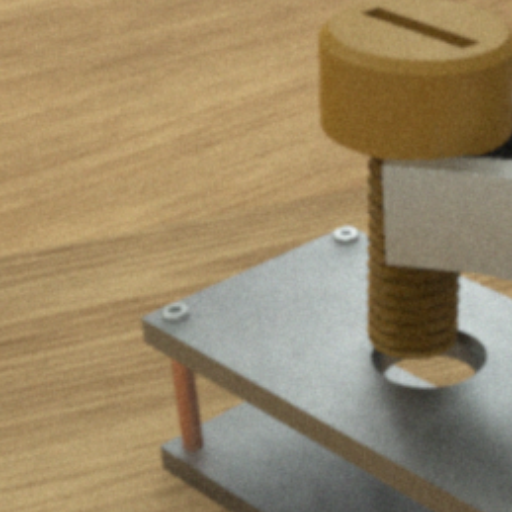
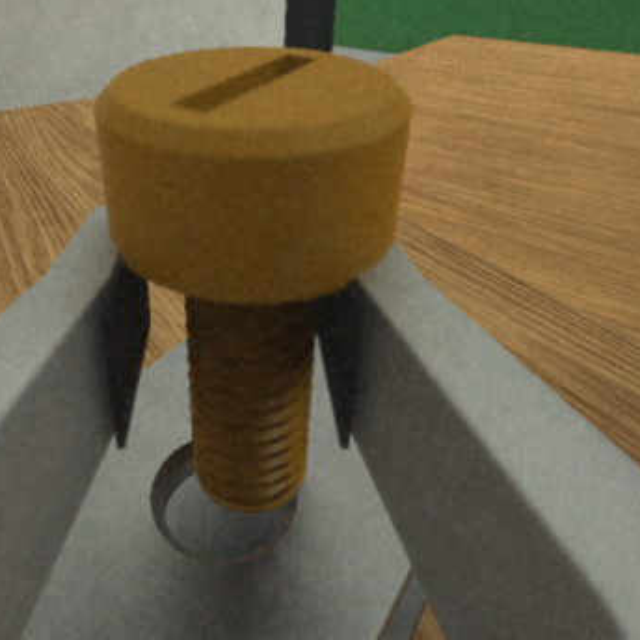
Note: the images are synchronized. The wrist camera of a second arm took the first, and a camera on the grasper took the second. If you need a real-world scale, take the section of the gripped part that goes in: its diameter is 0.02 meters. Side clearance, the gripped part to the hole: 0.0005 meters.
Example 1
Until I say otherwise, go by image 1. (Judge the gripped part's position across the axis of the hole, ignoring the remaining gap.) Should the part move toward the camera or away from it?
toward

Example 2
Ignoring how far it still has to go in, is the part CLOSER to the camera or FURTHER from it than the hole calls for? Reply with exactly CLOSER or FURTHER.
FURTHER

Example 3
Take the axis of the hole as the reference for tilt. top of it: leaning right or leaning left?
right

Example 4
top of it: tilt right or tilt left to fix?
left

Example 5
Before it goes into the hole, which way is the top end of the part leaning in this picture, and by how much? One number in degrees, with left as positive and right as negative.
-2°

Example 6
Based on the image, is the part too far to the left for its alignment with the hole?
Yes
